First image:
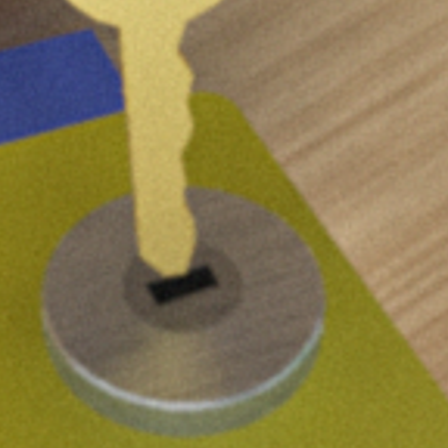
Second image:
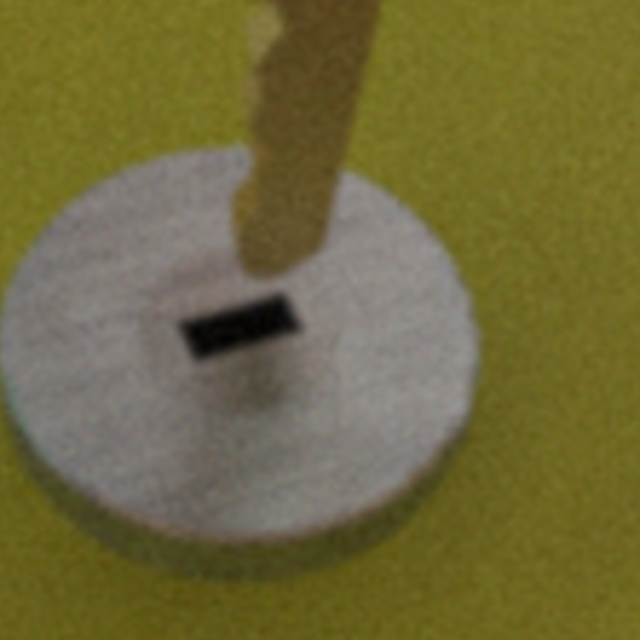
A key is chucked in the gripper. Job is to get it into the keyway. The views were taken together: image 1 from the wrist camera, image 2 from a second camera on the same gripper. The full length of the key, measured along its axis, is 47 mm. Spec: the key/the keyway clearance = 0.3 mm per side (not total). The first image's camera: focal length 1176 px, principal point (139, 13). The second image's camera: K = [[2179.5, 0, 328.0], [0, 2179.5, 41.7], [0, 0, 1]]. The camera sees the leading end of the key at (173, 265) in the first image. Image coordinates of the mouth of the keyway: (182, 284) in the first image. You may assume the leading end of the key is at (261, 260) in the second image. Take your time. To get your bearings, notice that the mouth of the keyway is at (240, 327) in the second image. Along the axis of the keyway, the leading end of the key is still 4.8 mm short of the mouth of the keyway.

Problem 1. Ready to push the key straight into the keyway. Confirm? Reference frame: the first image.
No. Tilt the key's tail end 3.5° right and 7.5° towards the camera, pivoting on its leading end. Roll it 11.9° counterclockwise, as seen from its tail end. Shift the key 0.10 cm right and 0.16 cm away from the camera. Then guide it straight in.
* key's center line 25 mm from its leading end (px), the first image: (157, 56)
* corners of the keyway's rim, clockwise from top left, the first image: (144, 284), (207, 263), (220, 285), (156, 306)
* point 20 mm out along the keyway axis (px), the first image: (184, 145)
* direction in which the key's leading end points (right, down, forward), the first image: [0.07, 0.87, 0.49]
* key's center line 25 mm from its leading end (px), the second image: (307, 21)
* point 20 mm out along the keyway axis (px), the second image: (252, 115)
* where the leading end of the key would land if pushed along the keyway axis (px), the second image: (258, 307)
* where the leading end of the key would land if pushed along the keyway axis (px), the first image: (172, 296)
